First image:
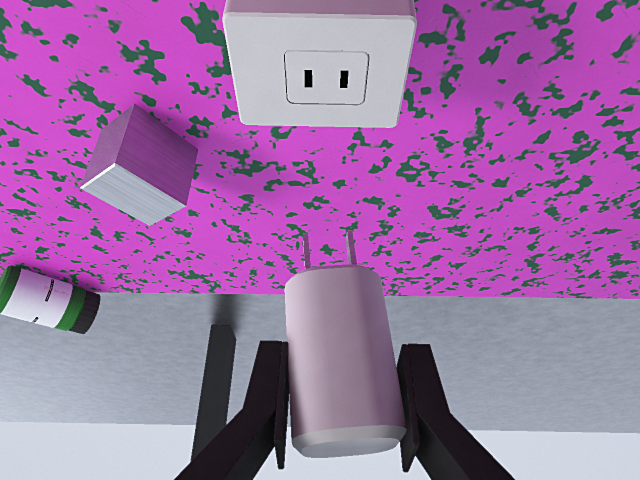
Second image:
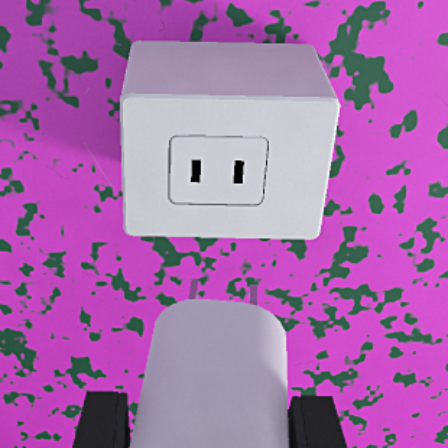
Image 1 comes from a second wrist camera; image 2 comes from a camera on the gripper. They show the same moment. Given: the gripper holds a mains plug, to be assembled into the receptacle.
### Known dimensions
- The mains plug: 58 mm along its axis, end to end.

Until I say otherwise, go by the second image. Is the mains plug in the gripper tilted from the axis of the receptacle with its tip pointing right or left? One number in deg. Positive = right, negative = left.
+5.8
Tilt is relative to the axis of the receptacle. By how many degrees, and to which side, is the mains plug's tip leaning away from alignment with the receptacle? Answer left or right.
5.8 degrees, right
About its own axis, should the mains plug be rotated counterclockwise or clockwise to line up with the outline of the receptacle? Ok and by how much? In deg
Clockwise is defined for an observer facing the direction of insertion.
0.0°
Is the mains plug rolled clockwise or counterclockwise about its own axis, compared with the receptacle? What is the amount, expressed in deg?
0.0°
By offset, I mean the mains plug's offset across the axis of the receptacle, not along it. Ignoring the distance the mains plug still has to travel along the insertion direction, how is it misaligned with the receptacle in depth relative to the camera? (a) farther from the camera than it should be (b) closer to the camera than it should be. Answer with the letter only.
b
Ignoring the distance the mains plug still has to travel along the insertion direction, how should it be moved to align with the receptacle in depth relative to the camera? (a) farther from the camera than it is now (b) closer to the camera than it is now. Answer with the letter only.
a
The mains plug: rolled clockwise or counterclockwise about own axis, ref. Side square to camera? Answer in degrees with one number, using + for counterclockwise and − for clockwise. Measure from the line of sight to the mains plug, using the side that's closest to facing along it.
+0.9
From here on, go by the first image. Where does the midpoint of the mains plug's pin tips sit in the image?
[327, 236]
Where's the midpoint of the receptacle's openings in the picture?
[326, 79]
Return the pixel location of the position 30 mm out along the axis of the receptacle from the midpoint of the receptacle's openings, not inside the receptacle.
[325, 140]
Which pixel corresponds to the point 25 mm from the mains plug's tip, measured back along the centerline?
[335, 315]
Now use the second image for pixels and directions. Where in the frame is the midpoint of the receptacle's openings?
[217, 171]
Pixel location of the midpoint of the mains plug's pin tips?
[223, 292]
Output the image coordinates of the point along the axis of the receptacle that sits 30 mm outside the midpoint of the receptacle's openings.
[221, 226]
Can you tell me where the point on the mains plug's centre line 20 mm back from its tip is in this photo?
[217, 356]
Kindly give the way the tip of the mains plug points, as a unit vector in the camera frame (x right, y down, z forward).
[0.12, -0.57, 0.81]
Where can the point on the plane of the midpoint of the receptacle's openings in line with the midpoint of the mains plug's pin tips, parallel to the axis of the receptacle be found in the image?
[214, 157]
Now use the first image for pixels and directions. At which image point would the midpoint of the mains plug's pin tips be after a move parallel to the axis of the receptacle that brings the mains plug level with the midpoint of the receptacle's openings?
[329, 89]
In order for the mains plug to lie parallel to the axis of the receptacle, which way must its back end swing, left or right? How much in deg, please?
left, 5.7°
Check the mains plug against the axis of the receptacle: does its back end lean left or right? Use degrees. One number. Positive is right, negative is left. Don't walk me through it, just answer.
+5.7
